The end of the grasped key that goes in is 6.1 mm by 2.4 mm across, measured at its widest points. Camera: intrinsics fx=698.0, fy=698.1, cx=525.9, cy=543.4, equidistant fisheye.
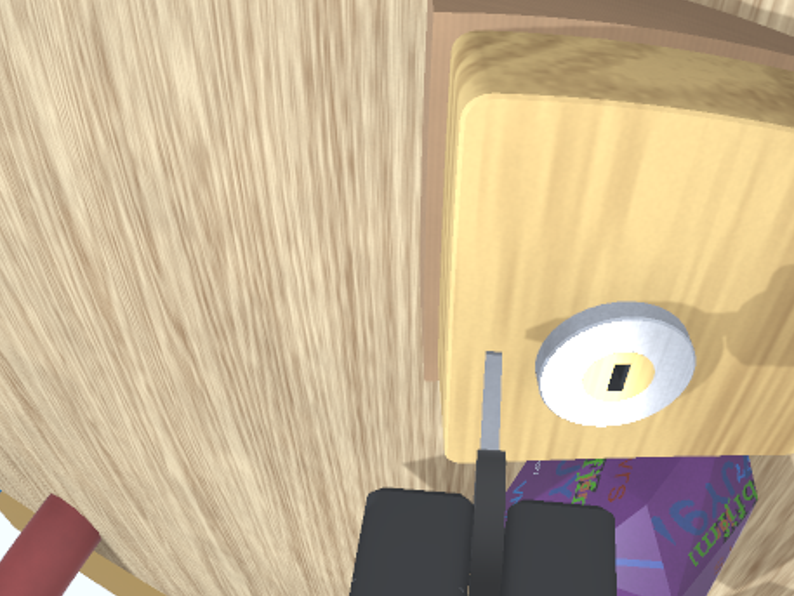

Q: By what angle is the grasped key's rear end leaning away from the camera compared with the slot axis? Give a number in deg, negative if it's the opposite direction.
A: -3
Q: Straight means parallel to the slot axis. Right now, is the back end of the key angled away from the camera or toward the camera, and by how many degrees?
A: Toward the camera, 3 degrees
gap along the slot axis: 0 mm
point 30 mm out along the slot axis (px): (661, 537)
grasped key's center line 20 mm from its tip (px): (488, 460)
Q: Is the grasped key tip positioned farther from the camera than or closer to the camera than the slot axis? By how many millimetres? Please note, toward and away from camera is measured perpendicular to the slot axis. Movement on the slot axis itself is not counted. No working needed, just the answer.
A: 11 mm closer
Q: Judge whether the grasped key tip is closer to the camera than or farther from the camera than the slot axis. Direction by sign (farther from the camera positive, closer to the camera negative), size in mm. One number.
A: -11
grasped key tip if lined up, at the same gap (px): (619, 379)
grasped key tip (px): (493, 355)
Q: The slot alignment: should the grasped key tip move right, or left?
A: right
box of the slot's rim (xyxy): [606, 363, 631, 390]
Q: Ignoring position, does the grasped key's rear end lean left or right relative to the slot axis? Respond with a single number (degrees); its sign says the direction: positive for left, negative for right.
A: 7
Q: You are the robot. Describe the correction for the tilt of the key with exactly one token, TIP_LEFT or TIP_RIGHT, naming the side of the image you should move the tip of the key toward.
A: TIP_LEFT
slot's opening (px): (618, 377)
